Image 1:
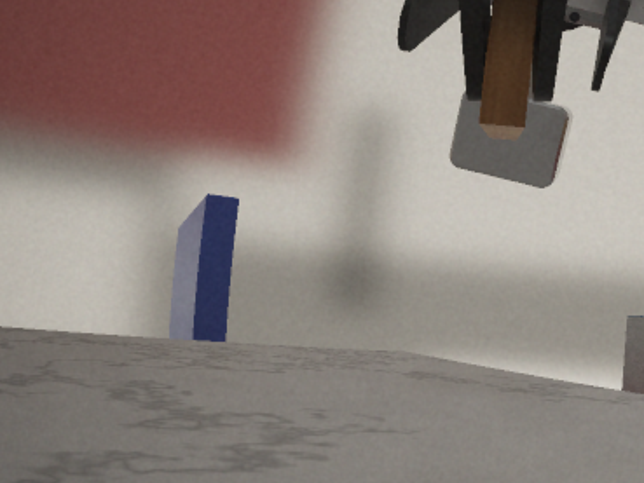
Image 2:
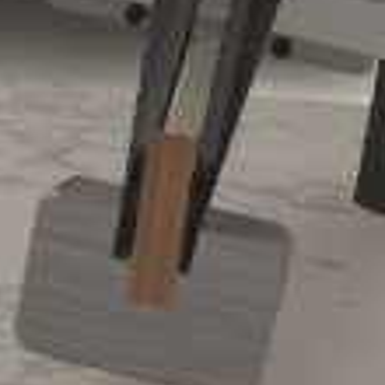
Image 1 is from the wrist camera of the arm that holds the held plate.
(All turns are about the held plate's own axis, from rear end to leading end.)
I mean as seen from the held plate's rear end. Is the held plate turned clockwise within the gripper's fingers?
Yes
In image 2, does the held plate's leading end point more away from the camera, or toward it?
Toward
